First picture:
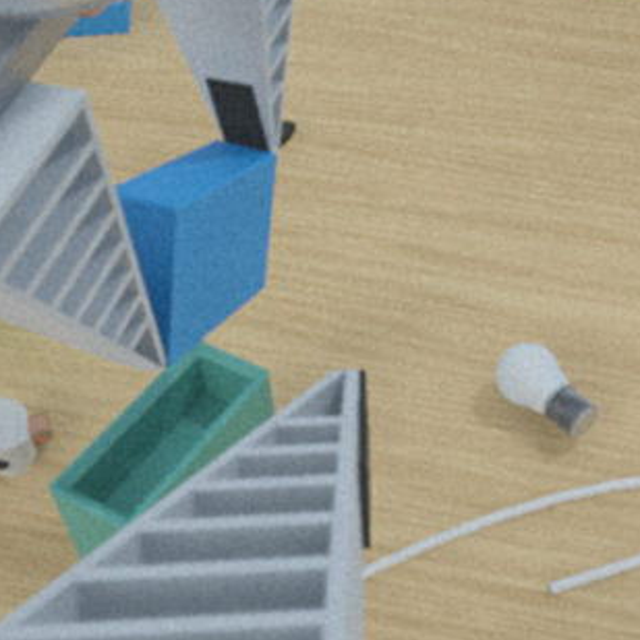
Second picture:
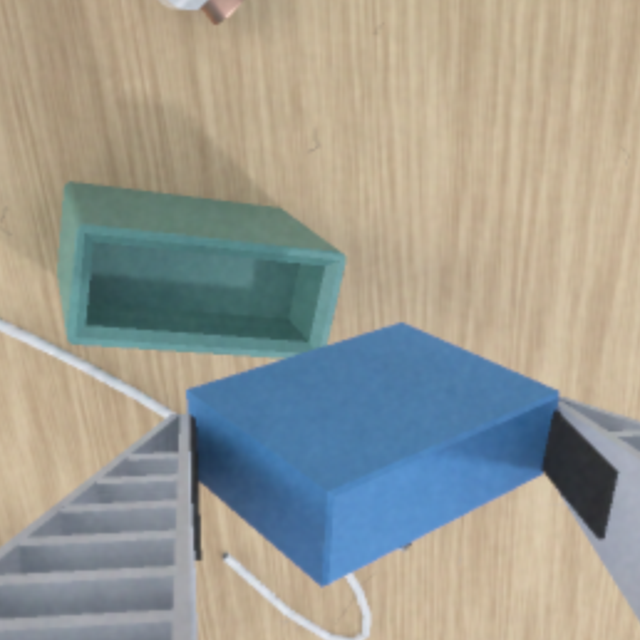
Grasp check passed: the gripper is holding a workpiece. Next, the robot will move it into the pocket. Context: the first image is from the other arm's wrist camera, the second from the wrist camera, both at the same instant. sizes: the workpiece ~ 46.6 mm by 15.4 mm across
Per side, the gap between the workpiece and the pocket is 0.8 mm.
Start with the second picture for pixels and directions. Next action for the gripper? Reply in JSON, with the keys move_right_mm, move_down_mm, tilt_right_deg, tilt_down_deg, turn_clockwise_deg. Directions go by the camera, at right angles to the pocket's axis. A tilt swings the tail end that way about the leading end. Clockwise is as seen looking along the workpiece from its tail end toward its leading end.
{"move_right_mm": -9.0, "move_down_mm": -7.5, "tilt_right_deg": -21, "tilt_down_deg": -2, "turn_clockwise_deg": 11}
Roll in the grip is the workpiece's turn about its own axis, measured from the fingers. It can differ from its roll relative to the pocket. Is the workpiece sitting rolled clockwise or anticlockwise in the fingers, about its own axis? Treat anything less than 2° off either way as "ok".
ok
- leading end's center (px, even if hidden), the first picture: x=189, y=317
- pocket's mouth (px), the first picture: x=164, y=425
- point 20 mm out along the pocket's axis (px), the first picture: x=149, y=370
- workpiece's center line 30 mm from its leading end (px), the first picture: x=197, y=190
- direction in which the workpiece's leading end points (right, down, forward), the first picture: [-0.16, 0.88, 0.45]
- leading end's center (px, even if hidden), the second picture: x=299, y=391
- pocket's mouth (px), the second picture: x=210, y=298
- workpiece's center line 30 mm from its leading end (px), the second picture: x=428, y=469
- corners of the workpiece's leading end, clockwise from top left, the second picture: x=187, y=390, x=396, y=324, x=389, y=392, x=190, y=466
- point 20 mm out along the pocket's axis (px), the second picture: x=234, y=333
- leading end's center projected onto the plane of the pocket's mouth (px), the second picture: x=252, y=329
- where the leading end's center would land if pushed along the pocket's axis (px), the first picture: x=209, y=407
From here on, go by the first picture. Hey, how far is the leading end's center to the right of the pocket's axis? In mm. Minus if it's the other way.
+11
